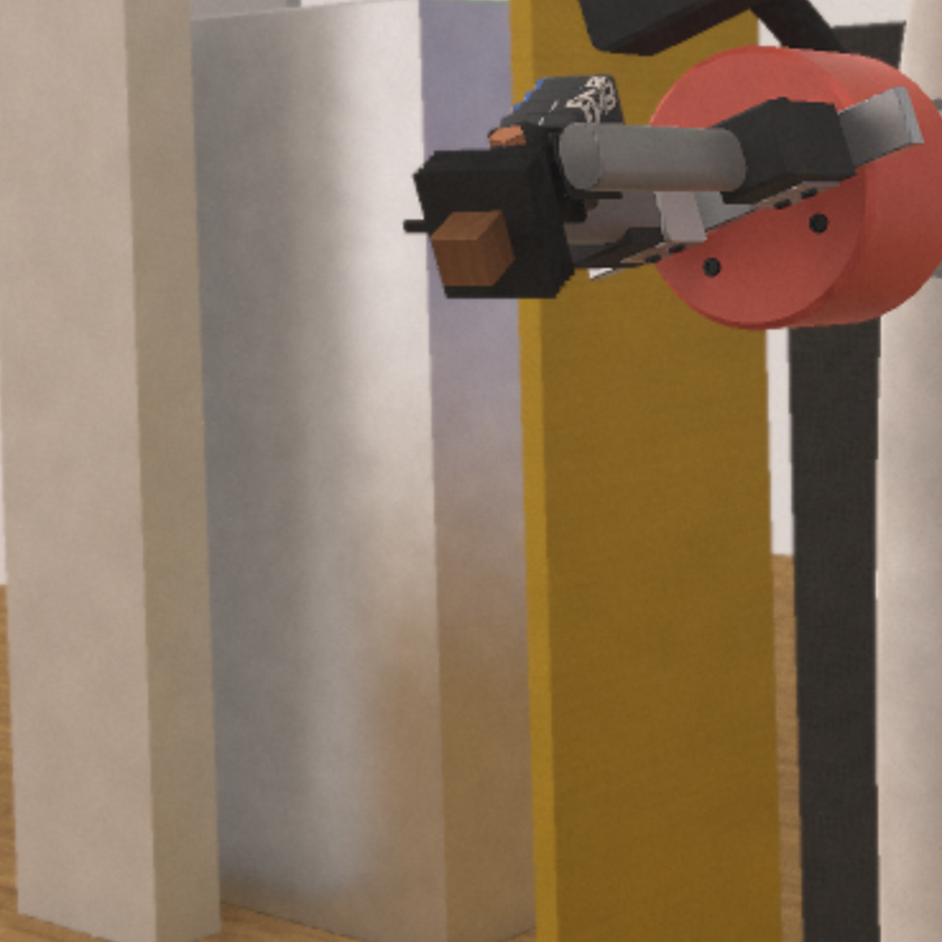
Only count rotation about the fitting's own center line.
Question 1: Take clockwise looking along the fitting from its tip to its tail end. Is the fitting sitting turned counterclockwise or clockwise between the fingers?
Clockwise
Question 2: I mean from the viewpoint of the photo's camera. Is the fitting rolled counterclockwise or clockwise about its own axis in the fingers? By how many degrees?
Clockwise, 21°
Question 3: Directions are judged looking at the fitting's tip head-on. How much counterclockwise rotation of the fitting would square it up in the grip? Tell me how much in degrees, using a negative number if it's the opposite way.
21
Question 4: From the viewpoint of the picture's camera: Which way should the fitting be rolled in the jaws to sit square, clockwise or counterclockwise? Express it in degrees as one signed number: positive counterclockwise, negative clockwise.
21
